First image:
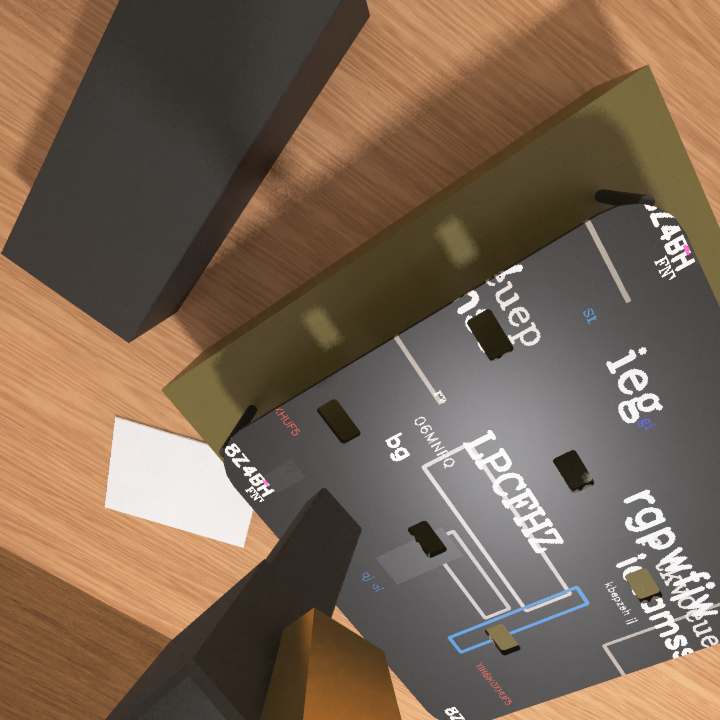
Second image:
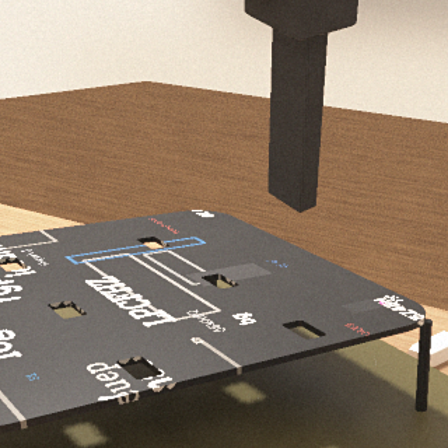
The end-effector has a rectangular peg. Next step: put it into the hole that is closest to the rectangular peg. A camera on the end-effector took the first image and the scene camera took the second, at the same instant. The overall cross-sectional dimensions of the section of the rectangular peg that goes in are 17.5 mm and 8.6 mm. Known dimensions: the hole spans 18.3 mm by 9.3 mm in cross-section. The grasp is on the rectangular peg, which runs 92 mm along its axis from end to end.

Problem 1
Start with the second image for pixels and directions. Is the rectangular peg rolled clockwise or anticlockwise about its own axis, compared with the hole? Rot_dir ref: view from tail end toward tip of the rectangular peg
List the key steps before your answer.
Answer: Across its tip, its midline runs from [284, 202] to [299, 196]
Matched to the hole, that would run from [282, 202] to [300, 197]
So it's rolled about 11° anticlockwise
=> anticlockwise
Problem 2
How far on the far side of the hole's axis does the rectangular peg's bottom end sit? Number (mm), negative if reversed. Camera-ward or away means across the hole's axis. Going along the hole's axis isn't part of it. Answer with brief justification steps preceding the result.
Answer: The second image: tip at [291, 199], hole at [303, 329]
The first image: tip at [333, 516], hole at [338, 421]
Let g be the gap along the axis, d the offset away from the second image's camera, and s the offset to the right in the second image
s ≈ -4.1 mm
In the second image it looks 46.2 mm out along the axis: 0.93 g + 0.37 d = 46.2
In the first image it looks 27.8 mm out along the axis: 0.49 g + 0.84 d + 0.23 s = 27.8
Solving: g = 47.0 mm, d = 6.8 mm
=> 6.8
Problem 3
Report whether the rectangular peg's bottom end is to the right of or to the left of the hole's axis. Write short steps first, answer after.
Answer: Tip at [291, 199], hole at [303, 329]
Gap along the axis ≈ 47.0 mm
Pushed straight in, it lands at [293, 322]
Its miss has a component of 10.8 px to the left
Scale that way ≈ 2.67 px/mm
Offset = 10.8 / 2.67 = 4.0 mm
=> left
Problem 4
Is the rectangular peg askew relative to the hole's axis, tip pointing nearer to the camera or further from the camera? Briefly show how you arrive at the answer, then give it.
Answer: If it were straight, the rectangular peg would be seen about 76° from end-on
It's seen about 59° from end-on
Its tail end leans 76 - 59 = 17° nearer to the camera, so its tip points further from the camera
=> further
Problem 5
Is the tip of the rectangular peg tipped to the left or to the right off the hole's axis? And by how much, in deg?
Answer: 3° left
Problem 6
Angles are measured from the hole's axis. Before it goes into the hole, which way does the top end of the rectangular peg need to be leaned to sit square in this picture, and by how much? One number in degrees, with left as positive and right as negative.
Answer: 3°
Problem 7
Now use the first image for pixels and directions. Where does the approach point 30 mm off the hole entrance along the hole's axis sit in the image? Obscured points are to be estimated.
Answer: [327, 465]
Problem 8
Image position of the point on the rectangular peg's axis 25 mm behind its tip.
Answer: [314, 553]
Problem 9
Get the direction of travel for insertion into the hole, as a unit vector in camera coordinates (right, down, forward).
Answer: [0.09, -0.36, 0.93]
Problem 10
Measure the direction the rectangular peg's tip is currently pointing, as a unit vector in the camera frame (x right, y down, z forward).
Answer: [0.14, -0.07, 0.99]
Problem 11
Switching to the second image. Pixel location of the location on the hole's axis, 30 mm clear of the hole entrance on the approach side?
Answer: [303, 251]
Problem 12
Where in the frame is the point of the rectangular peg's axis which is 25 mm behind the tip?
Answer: [294, 135]
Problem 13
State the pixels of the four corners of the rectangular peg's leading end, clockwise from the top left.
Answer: [268, 192], [284, 186], [315, 206], [299, 213]
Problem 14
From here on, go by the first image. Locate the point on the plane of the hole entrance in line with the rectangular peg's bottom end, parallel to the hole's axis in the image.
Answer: [350, 437]
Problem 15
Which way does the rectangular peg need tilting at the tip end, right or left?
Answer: Left
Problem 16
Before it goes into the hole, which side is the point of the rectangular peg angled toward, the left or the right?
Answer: It's angled toward the right.
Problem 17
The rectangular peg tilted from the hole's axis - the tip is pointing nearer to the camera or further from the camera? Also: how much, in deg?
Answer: 16° further
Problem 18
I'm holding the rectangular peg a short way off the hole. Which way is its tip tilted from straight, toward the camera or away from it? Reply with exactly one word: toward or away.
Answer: away
